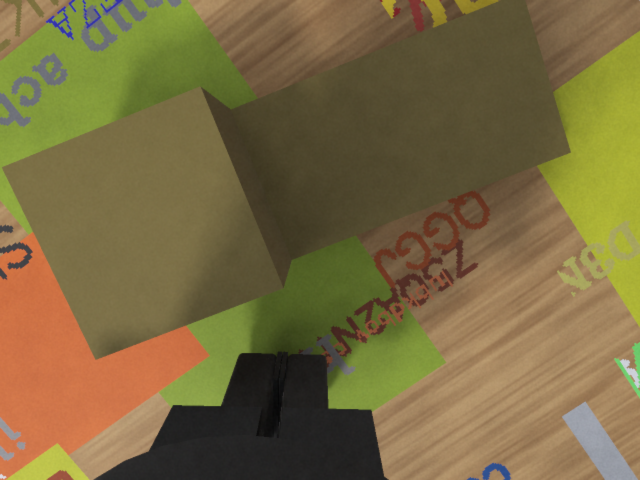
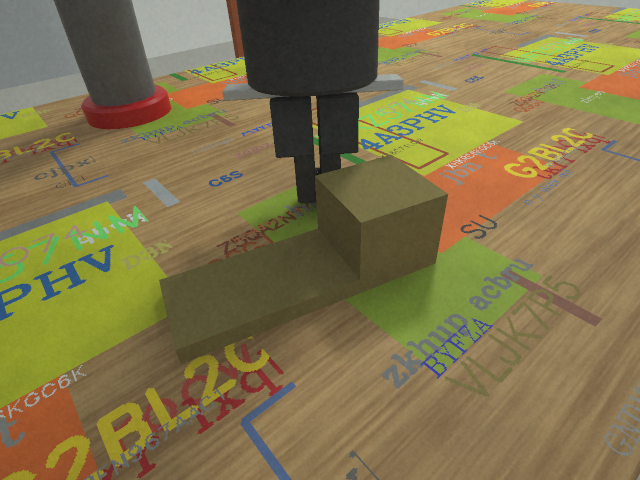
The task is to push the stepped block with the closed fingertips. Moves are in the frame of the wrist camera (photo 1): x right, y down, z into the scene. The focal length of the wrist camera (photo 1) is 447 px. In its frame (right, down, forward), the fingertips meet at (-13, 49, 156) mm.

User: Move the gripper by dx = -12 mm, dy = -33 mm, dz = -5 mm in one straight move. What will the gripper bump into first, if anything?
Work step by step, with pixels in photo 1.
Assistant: Path of the gripper's tip: (282, 380) to (245, 288)
Height above the table: 6 mm to 6 mm
After 21 mm, a finger hits the stepped block at (142, 336).
Answer: The stepped block
